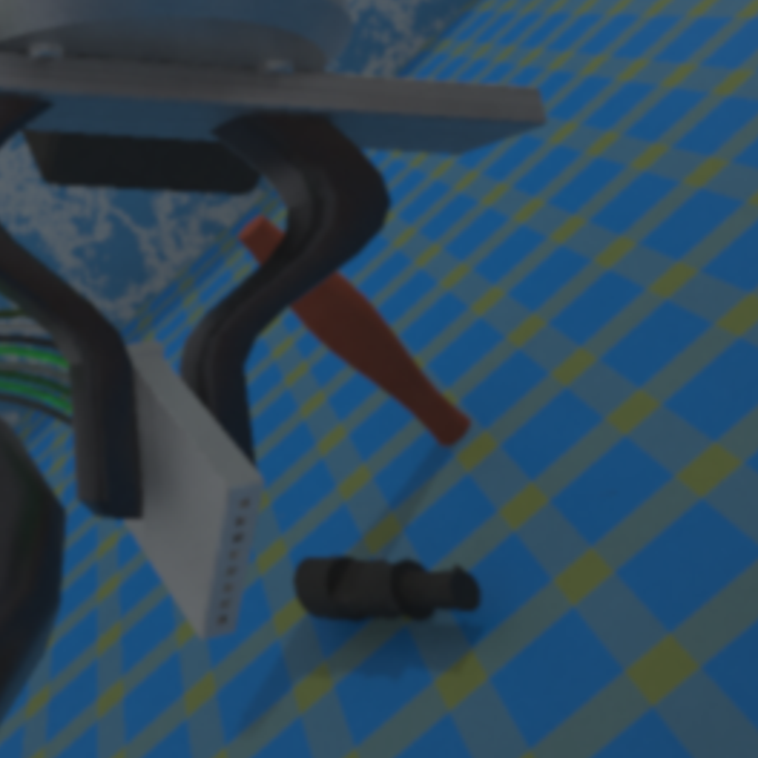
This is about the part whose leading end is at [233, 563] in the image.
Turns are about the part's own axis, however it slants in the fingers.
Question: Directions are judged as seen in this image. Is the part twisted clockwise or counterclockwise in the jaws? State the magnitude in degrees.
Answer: Counterclockwise, 4.7°
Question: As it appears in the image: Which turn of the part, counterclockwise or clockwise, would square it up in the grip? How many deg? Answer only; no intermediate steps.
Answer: Clockwise, 4.7°
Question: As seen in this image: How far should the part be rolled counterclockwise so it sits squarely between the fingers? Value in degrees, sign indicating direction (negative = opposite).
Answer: -4.7
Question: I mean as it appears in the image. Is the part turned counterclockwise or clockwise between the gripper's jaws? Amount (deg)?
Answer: Counterclockwise, 4.7°
